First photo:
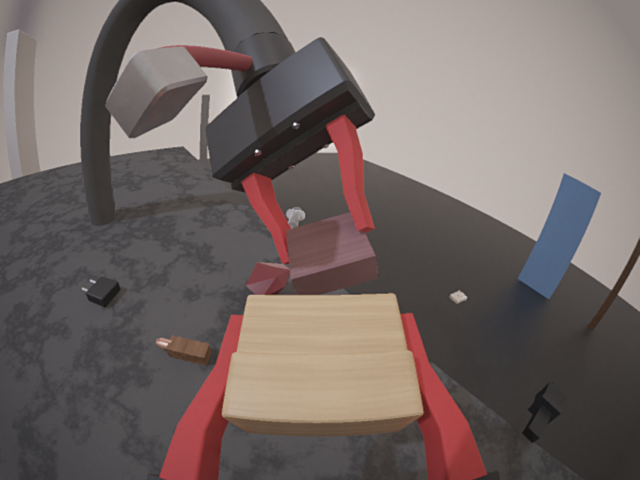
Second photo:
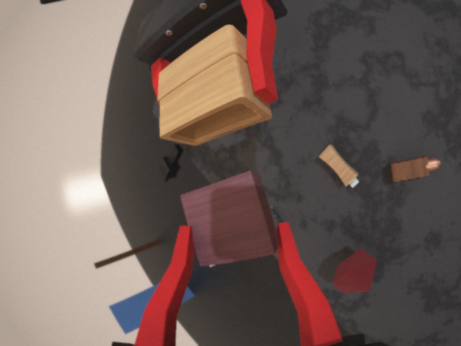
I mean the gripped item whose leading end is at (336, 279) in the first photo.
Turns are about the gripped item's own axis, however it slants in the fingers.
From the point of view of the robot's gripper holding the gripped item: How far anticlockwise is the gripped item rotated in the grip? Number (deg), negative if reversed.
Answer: 22
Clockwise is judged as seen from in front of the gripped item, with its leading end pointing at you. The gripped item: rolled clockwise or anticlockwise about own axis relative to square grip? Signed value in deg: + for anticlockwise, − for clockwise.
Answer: -22
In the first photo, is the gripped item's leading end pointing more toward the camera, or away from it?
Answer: Toward
